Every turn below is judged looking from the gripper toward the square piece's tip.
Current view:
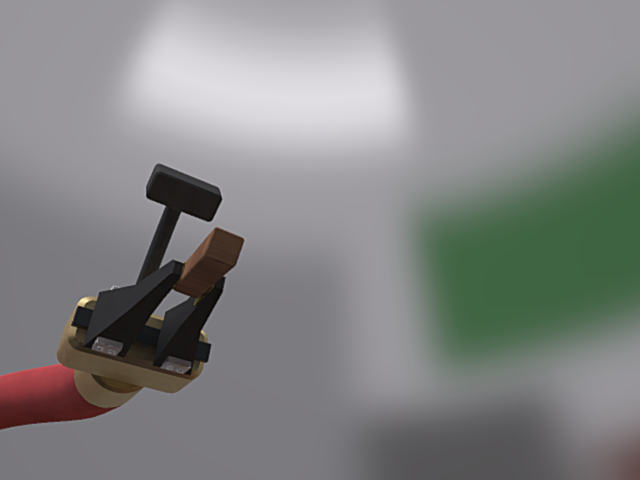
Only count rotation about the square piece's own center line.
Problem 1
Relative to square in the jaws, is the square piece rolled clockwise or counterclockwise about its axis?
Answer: counterclockwise
